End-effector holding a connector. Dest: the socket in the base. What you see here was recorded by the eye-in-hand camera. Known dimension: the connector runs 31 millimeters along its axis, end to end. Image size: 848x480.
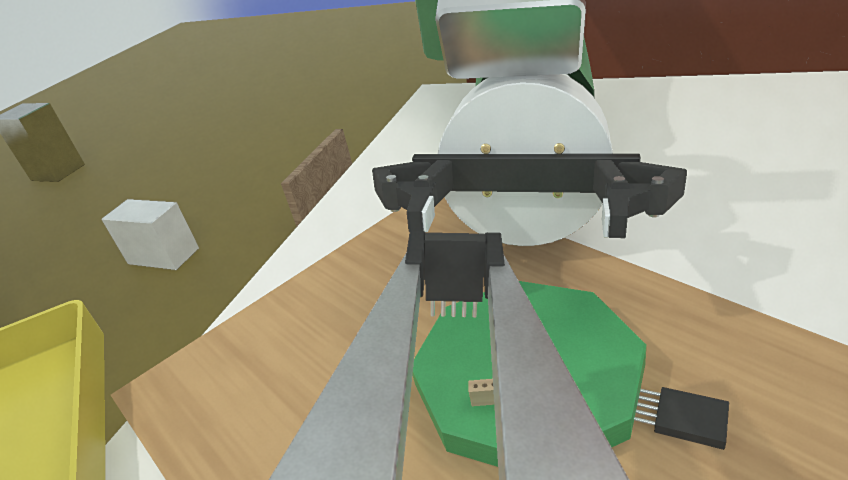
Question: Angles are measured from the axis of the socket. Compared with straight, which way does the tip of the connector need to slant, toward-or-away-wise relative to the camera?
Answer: Away from the camera
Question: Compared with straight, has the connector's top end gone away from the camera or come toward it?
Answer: Away
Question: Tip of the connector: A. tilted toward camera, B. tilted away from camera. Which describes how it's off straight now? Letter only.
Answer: A
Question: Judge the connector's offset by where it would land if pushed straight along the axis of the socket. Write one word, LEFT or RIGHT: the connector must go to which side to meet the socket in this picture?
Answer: RIGHT
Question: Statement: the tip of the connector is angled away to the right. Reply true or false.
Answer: false
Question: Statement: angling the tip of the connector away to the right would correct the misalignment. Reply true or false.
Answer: true
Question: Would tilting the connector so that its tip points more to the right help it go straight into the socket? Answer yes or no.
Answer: yes
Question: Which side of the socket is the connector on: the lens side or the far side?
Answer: the lens side
